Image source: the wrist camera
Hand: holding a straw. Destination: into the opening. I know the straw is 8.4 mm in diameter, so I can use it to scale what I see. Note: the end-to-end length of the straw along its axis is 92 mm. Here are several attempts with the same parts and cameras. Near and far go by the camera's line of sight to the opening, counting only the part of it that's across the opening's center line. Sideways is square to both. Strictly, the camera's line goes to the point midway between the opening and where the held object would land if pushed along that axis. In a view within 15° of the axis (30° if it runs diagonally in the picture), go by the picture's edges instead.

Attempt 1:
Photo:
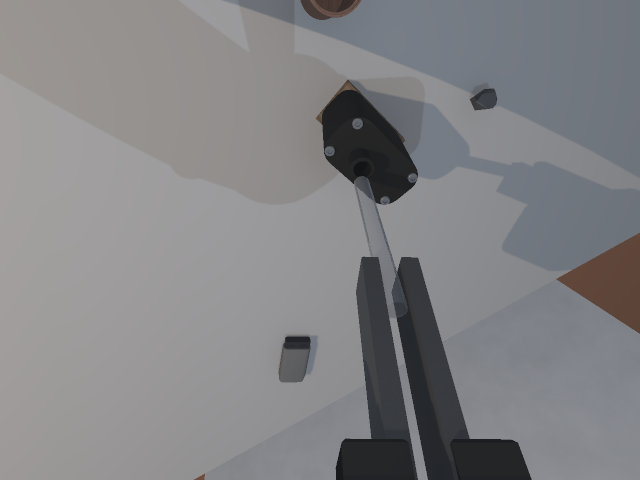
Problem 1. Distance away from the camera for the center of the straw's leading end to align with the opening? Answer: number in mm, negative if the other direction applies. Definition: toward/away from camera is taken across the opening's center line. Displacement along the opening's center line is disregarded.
-8
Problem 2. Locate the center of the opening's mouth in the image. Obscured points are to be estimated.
[362, 169]

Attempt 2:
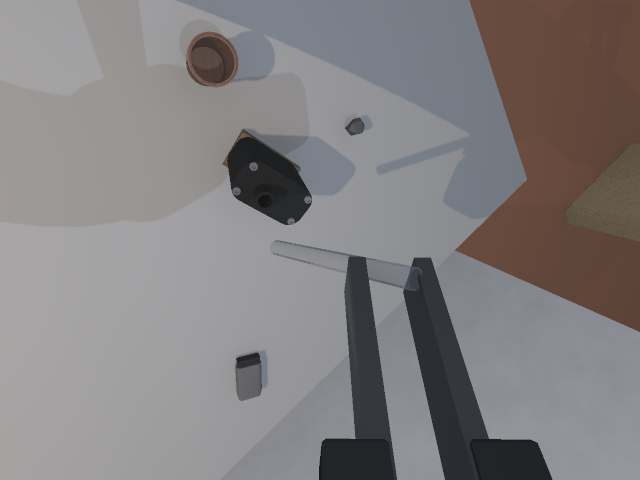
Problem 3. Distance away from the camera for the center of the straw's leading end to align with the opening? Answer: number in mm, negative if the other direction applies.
-1
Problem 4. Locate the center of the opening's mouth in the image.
[265, 201]

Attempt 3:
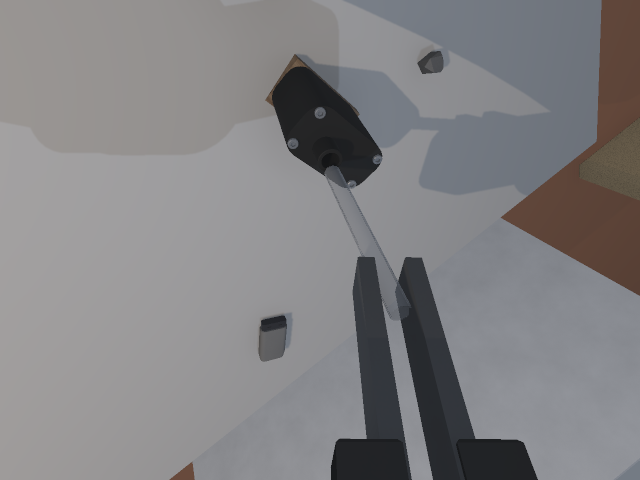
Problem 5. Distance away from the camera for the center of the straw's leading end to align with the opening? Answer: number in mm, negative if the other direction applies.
-7
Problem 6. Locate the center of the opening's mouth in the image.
[330, 161]

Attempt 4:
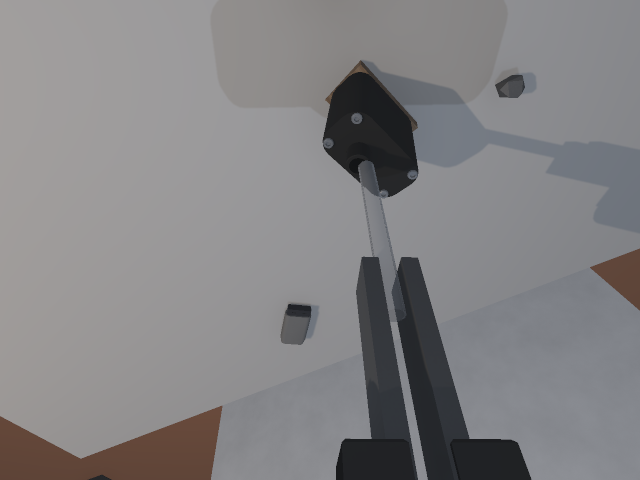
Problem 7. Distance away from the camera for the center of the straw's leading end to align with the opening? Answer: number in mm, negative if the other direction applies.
0
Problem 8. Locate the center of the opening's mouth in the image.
[358, 166]

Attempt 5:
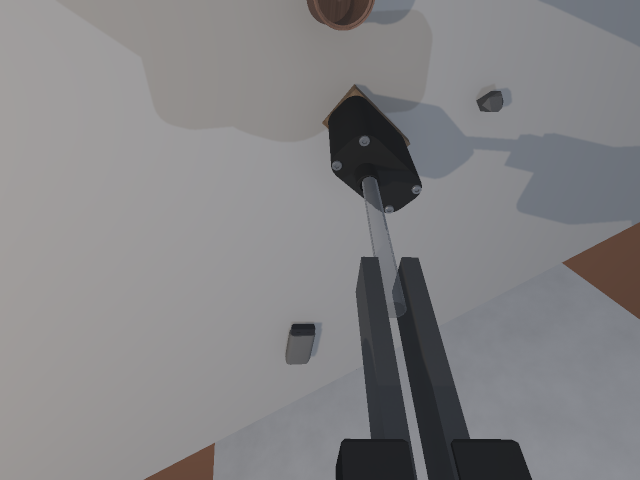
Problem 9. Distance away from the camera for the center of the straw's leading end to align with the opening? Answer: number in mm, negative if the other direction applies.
2
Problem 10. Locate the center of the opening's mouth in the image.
[368, 185]

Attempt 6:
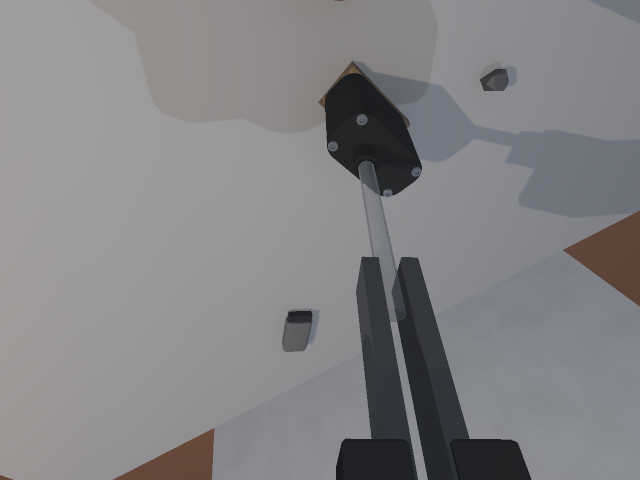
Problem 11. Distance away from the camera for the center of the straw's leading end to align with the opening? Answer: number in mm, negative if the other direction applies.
0
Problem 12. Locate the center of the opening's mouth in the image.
[366, 167]

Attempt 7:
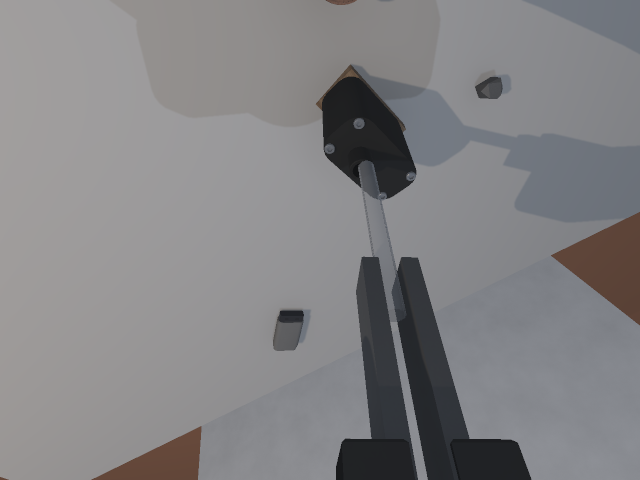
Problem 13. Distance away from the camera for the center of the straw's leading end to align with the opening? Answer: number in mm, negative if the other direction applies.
2
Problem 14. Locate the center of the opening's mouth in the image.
[361, 170]

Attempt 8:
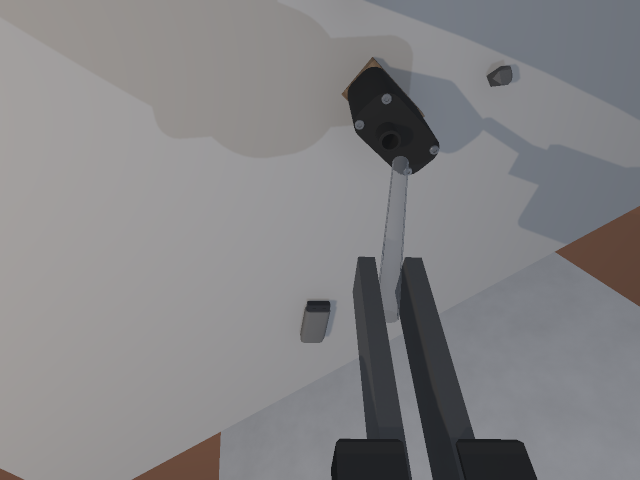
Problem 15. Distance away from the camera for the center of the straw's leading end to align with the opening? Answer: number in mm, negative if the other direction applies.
2
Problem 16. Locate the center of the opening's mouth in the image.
[390, 141]
